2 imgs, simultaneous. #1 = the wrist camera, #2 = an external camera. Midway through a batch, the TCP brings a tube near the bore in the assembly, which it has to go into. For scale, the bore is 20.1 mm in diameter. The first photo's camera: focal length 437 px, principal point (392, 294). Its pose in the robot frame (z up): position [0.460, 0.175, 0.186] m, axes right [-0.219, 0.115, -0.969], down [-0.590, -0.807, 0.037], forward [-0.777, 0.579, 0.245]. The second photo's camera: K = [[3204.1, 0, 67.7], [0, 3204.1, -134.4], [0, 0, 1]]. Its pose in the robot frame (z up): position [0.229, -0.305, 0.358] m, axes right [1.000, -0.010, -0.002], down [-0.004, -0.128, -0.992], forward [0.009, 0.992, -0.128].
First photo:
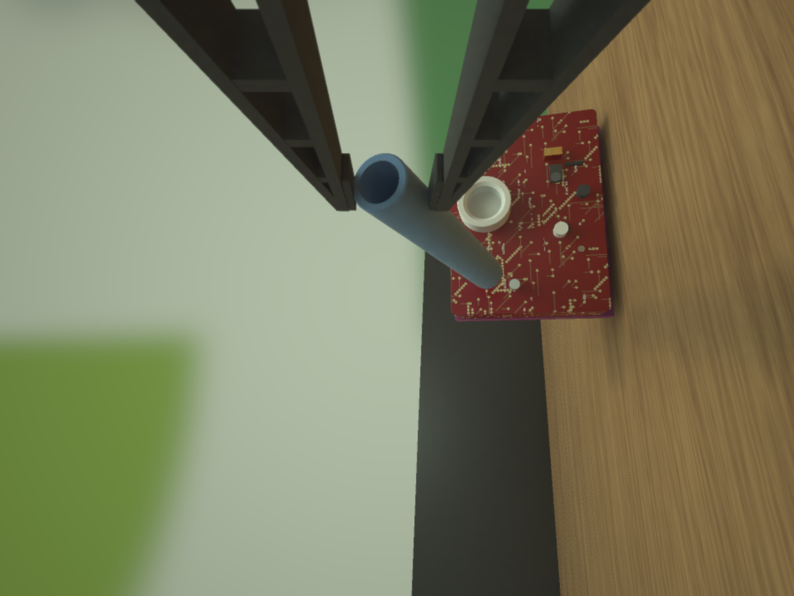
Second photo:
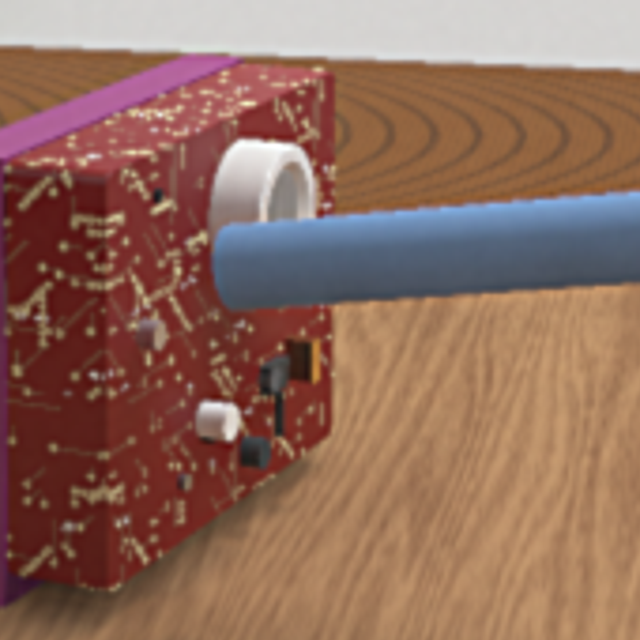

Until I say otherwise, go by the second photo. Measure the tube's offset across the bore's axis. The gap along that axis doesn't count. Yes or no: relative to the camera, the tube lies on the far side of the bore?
No

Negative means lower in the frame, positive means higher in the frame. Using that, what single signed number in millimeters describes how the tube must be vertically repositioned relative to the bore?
+12.1 mm

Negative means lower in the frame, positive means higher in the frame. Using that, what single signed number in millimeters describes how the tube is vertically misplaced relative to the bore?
-12.1 mm

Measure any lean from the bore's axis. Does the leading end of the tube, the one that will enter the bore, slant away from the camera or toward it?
away

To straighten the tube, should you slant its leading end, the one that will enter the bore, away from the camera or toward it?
toward

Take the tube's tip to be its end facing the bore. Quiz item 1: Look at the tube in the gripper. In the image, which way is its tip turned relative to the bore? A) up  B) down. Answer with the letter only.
B

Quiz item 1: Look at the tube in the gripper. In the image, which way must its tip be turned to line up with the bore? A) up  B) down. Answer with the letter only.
A
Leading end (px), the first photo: (486, 273)
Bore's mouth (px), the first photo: (483, 201)
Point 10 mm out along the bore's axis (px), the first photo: (483, 194)
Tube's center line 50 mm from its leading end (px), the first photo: (461, 252)
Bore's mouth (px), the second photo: (288, 216)
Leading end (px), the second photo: (231, 267)
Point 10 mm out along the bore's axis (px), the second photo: (331, 221)
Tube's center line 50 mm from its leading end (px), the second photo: (462, 251)
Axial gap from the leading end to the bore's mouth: 6.3 mm
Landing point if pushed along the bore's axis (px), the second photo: (203, 264)
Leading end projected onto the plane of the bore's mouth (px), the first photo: (487, 275)
